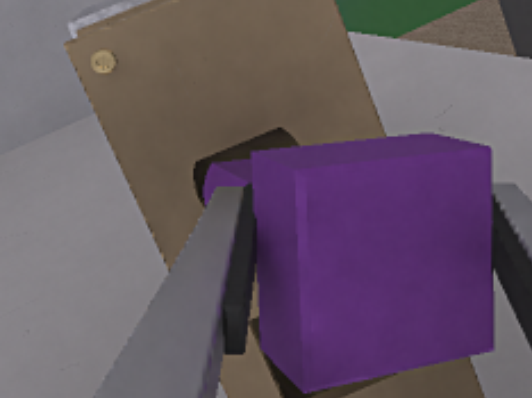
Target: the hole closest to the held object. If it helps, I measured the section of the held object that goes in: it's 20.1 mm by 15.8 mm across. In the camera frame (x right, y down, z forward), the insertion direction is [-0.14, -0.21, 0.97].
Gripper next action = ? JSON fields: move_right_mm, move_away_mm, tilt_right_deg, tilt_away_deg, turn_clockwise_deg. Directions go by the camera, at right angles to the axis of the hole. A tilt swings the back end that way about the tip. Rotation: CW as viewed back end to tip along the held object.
{"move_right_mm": -0.1, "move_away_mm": -1.1, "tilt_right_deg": -16, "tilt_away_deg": 3, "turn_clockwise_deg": -20}
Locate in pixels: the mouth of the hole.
(250, 174)
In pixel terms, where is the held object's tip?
(255, 188)
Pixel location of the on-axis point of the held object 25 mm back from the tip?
(306, 215)
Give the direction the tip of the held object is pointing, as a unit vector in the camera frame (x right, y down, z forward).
[-0.39, -0.09, 0.92]
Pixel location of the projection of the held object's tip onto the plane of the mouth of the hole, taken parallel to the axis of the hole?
(252, 180)
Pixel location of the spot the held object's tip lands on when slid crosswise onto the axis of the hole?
(252, 183)
